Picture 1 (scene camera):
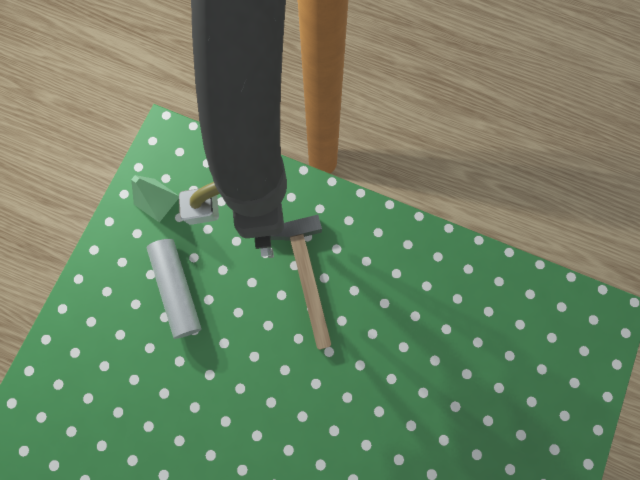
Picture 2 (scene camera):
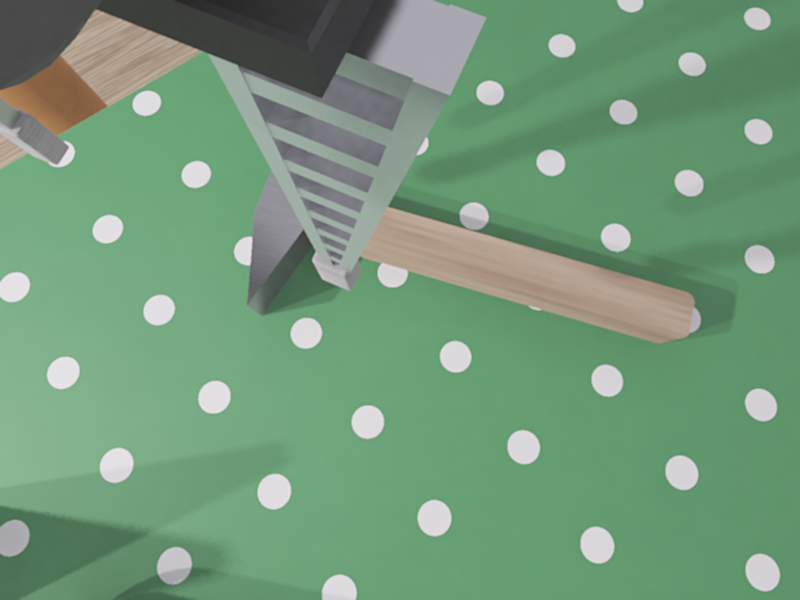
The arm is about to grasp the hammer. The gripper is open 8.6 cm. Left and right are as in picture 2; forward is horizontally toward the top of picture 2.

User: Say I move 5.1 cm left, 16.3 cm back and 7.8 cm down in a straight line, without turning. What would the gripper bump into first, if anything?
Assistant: The steel rod
